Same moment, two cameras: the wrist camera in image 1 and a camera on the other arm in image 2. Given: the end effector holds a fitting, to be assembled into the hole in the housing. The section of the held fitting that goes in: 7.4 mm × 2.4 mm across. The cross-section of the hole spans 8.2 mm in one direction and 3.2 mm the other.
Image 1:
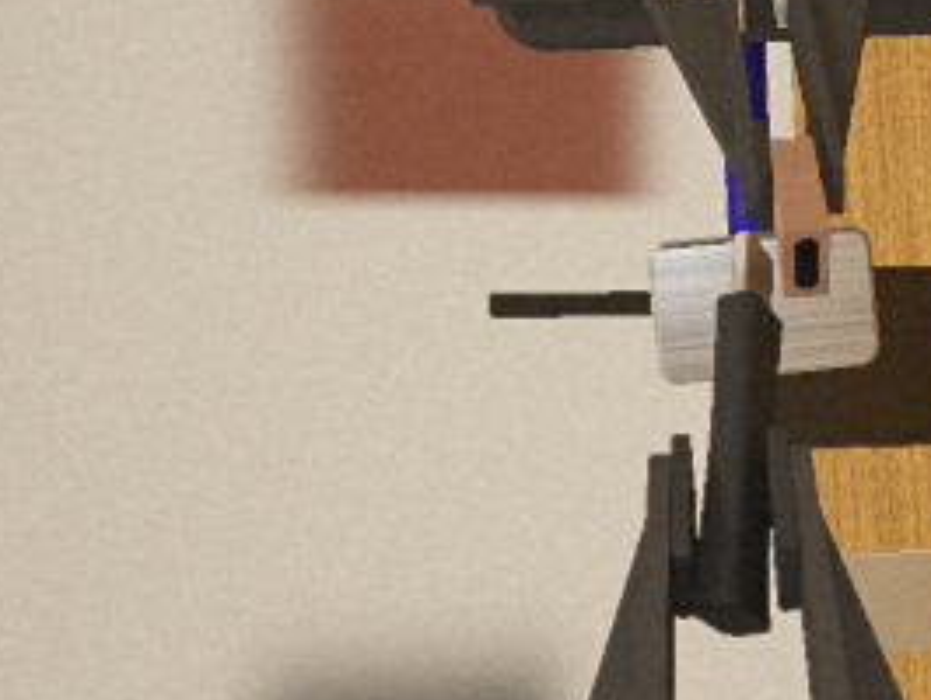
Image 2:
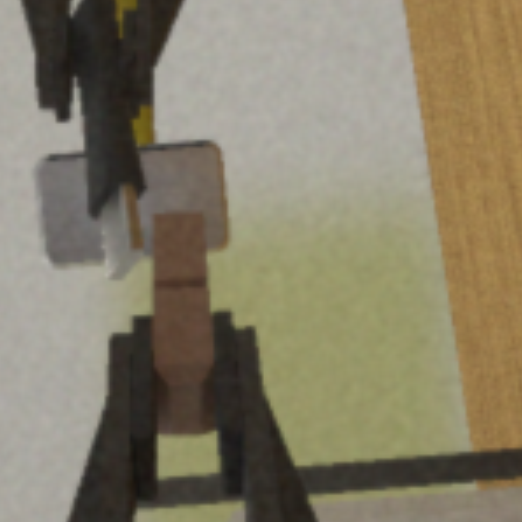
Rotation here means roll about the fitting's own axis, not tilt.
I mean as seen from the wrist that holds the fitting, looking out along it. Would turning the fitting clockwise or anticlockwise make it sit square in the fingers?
Clockwise
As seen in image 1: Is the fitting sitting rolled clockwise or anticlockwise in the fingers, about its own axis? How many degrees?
28 degrees anticlockwise
